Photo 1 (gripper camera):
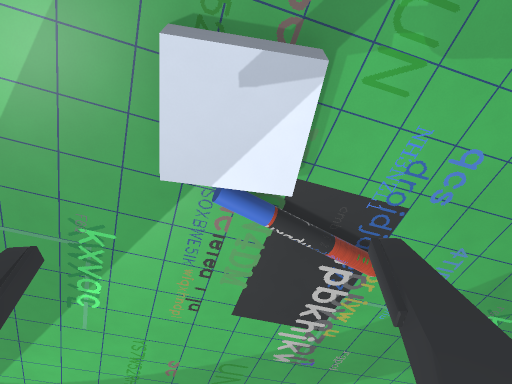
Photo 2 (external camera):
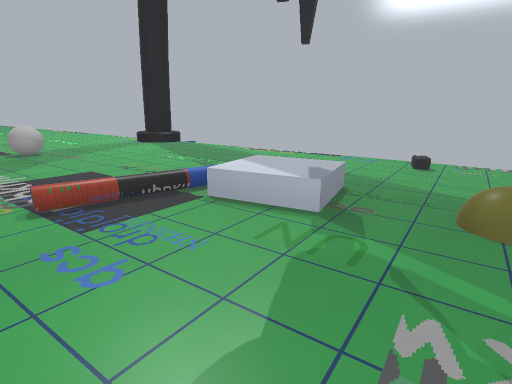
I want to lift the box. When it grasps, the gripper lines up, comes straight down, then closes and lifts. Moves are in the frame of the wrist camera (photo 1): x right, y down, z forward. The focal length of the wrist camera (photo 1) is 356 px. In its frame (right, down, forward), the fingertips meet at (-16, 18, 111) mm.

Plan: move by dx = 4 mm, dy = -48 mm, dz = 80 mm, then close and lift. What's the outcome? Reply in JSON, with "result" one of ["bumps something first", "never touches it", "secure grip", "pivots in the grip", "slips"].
{"result": "never touches it"}
